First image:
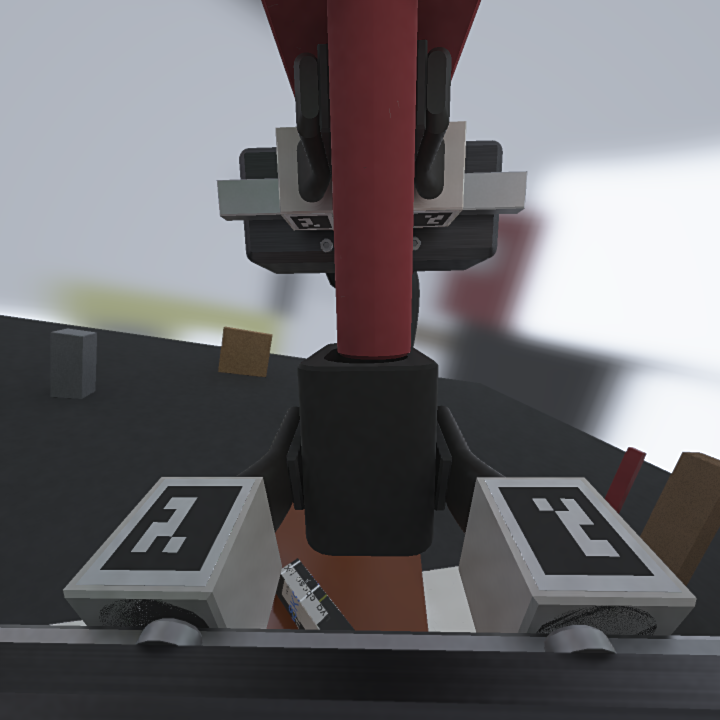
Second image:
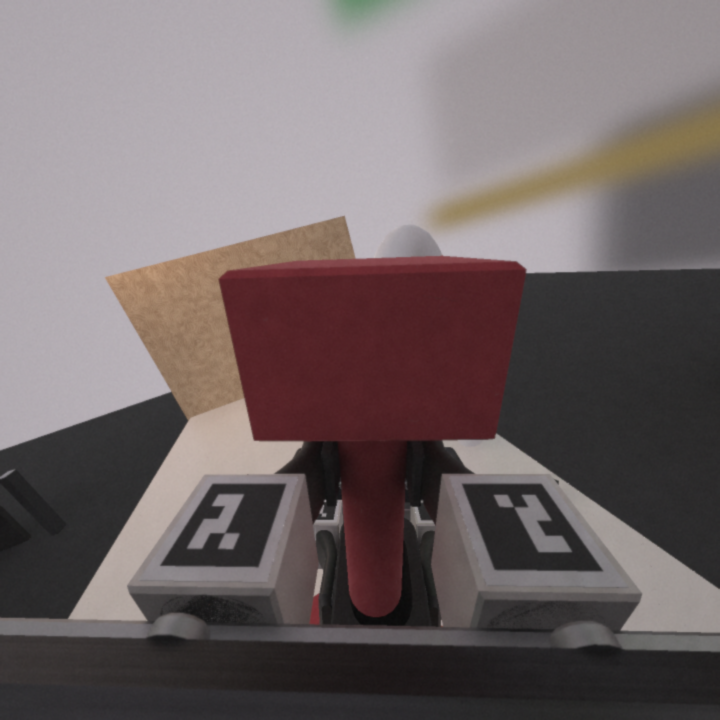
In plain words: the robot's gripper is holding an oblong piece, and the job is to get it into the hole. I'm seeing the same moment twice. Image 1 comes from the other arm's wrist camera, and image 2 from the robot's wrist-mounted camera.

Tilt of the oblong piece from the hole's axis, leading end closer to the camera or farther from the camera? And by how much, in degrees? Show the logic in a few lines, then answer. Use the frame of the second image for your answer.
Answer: If it were straight, the oblong piece would be seen about 29° from end-on
It's seen about 31° from end-on
Its back end leans 31 - 29 = 2° farther from the camera, so its leading end points closer to the camera
Answer: closer, 2 deg
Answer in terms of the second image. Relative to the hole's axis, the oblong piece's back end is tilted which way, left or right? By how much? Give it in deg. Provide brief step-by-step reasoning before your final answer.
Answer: Leading end at (374, 563)
50 mm back along its center line: (372, 441)
If it were straight, that would be at (372, 445)
The difference has a component of 0.3 px left
At about 3.8 px/mm, that's 0.3 / 3.8 = 0.1 mm
Its back end leans asin(0.1 / 50) = 0° that way
Answer: 0 deg
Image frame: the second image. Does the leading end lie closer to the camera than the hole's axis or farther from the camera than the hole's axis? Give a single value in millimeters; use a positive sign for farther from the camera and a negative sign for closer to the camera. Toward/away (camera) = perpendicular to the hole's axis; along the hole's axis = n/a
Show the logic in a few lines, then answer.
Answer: The second image: leading end at (374, 563), hole at (380, 570)
The first image: leading end at (373, 349), hole at (365, 352)
Let g be the gap along the axis, d the offset away from the second image's camera, and s the offset to the right in the second image
s ≈ -1.9 mm
In the second image it looks 1.8 mm out along the axis: 0.48 g + 0.88 d + 0.02 s = 1.8
In the first image it looks 0.9 mm out along the axis: 0.99 g - 0.13 d = 0.9
Solving: g = 1.1 mm, d = 1.5 mm
Answer: 1.5
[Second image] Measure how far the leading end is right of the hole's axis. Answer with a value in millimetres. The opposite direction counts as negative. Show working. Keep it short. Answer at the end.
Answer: Leading end at (374, 563), hole at (380, 570)
Gap along the axis ≈ 1.1 mm
Pushed straight in, it lands at (374, 565)
Its miss has a component of 5.6 px left
Scale that way ≈ 3.0 px/mm
Offset = 5.6 / 3.0 = 1.9 mm
Answer: -1.9
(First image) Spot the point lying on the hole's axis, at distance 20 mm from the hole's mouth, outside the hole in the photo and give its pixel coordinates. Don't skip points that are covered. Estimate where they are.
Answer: (364, 271)
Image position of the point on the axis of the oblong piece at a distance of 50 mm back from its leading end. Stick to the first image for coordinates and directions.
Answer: (371, 118)
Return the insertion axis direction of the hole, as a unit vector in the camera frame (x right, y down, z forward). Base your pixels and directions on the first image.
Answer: [0.01, 0.99, 0.15]
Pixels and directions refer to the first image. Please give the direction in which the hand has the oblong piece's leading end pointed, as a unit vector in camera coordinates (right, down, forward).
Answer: [0.01, 0.98, 0.19]
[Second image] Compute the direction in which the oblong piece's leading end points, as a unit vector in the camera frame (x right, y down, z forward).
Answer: [0.03, 0.93, 0.37]
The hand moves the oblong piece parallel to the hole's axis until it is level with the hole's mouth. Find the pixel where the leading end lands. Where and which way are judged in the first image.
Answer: (373, 353)
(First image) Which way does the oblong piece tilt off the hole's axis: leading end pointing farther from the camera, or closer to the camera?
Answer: farther
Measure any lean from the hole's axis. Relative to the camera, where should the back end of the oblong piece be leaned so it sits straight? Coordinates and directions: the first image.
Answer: Away from the camera
